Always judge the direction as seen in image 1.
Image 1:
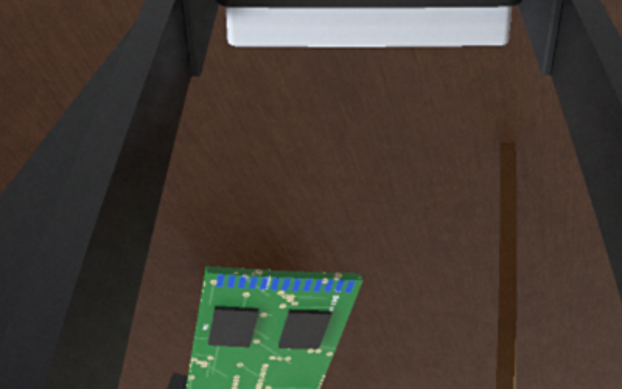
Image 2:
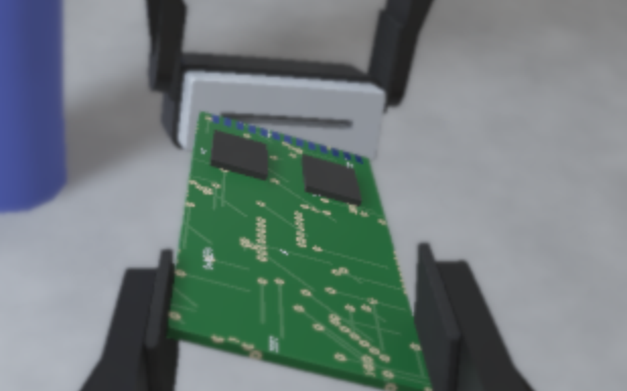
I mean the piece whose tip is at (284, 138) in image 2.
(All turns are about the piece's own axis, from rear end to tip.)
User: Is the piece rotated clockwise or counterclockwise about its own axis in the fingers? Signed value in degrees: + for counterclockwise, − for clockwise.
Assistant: +18
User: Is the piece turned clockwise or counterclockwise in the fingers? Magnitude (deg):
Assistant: 18° counterclockwise
